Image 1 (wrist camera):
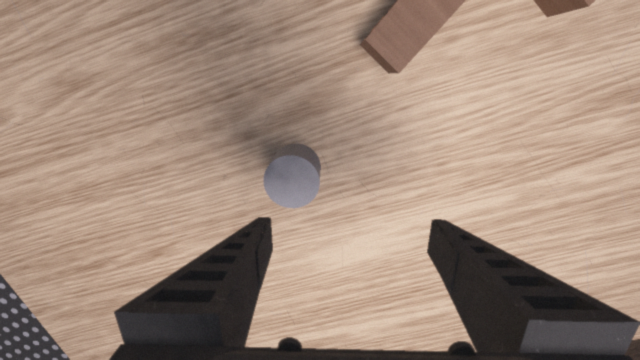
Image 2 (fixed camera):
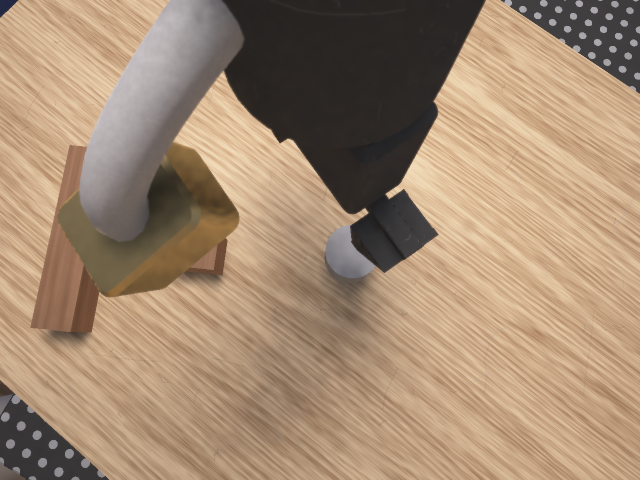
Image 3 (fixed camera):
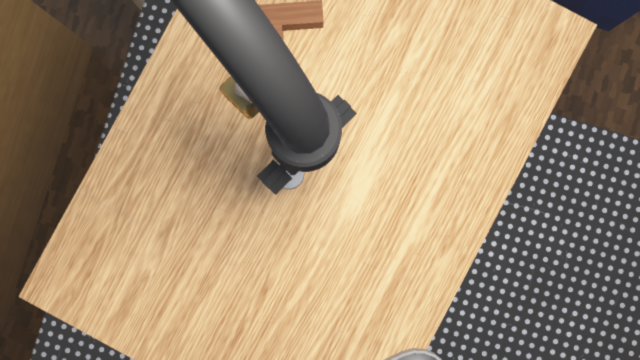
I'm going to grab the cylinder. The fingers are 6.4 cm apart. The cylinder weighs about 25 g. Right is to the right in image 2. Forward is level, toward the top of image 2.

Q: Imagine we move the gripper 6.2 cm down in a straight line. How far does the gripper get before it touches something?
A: About 5.8 cm
